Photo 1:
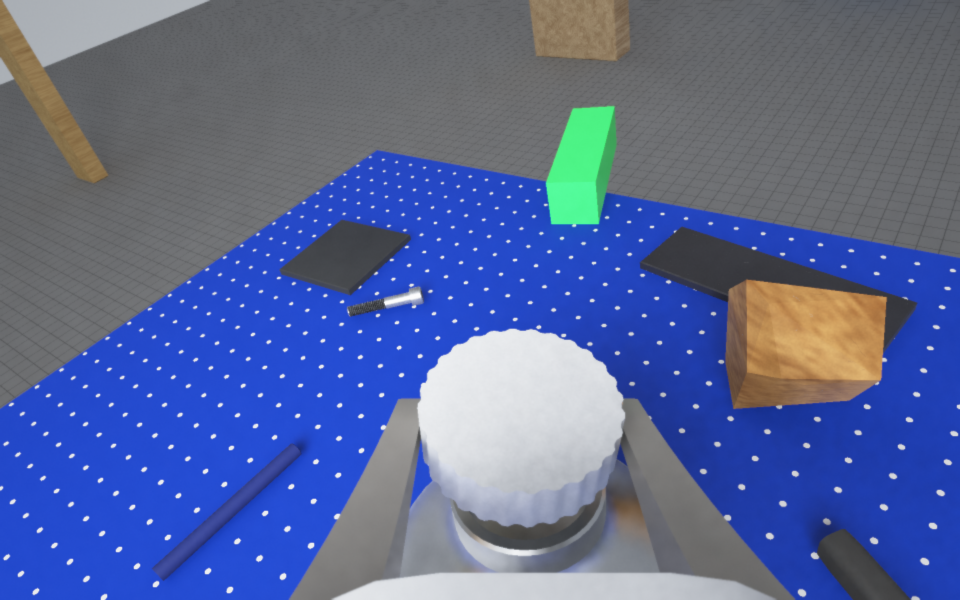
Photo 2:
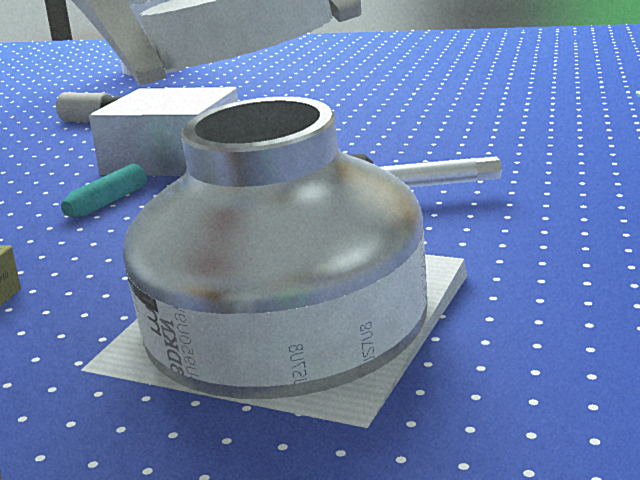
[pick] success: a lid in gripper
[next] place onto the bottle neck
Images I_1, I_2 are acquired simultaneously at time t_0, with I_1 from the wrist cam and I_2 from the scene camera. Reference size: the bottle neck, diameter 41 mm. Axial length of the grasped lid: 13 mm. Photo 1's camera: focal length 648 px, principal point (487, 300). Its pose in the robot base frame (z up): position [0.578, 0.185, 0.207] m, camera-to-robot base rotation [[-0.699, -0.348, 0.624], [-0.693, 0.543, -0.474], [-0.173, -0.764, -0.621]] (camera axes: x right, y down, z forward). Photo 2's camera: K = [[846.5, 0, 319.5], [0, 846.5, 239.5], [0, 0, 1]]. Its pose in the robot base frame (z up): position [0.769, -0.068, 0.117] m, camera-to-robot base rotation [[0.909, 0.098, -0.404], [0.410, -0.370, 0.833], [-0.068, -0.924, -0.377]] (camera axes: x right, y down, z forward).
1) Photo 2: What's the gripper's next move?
Tilt the lid's tail end 8° right and 5° closer to the camera, pivoting on its leading end. Move the lid 0.27 cm closer to the camera. Then guide it straight on.
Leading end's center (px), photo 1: (519, 436)
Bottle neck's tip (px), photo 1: (526, 483)
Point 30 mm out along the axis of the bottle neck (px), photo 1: (516, 400)
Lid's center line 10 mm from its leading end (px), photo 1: (520, 410)
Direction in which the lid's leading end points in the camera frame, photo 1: [0.00, 0.74, 0.68]
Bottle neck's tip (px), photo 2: (257, 120)
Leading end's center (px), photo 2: (244, 40)
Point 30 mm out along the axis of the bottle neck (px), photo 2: (240, 5)
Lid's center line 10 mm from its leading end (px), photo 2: (233, 1)
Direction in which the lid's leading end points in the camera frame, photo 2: [0.25, 0.90, 0.37]
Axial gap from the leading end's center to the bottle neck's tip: 2.07 cm
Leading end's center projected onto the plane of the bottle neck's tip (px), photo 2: (255, 117)
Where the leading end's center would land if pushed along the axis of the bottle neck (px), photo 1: (525, 491)
